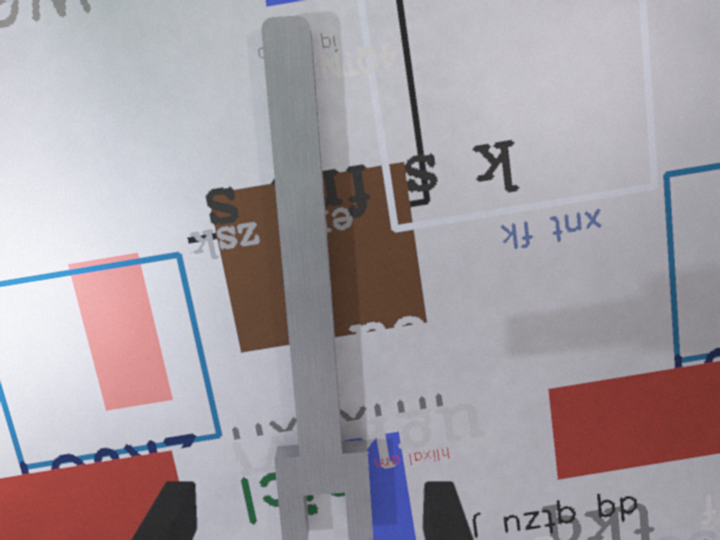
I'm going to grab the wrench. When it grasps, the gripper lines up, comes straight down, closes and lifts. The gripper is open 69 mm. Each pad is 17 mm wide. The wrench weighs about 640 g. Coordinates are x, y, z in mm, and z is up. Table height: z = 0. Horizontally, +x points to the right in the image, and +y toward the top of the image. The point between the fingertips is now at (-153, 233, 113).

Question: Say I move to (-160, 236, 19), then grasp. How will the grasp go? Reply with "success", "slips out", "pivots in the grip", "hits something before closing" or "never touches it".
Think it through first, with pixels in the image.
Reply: Open fingertips: (238, 378) and (381, 379)
Their height above the table: 19 mm
Way in: clear.
Between the pads: nothing. They close 7 mm short of it.
Answer: never touches it
